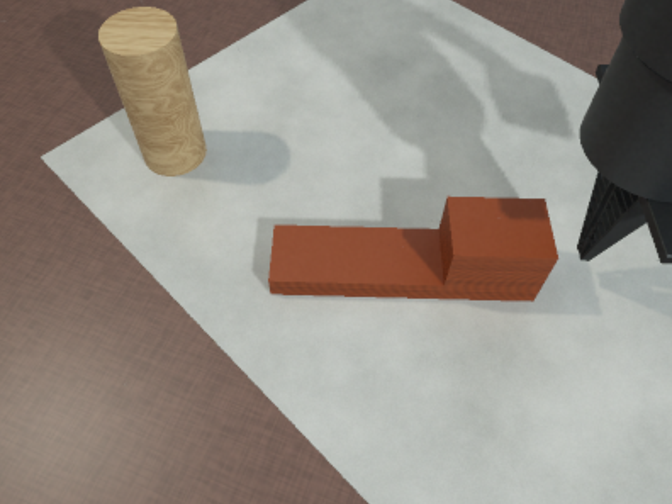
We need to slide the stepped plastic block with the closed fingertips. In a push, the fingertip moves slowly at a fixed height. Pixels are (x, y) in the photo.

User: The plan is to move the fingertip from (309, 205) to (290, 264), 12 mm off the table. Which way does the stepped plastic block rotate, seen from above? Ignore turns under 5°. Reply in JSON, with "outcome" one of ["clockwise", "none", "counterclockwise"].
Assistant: {"outcome": "counterclockwise"}
